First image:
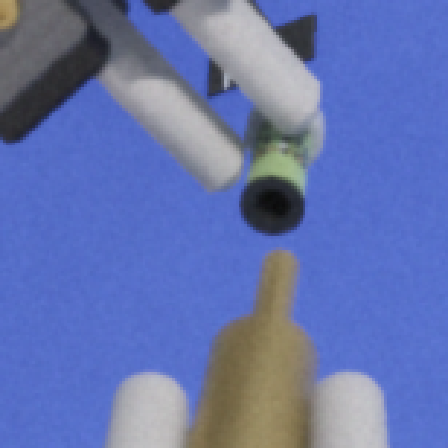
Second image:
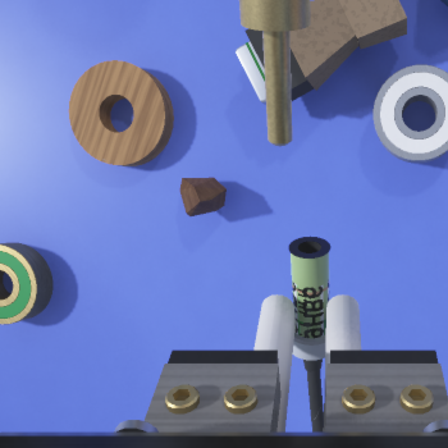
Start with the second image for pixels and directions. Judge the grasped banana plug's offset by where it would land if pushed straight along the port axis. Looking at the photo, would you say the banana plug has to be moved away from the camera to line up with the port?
Yes

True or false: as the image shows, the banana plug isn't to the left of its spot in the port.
False
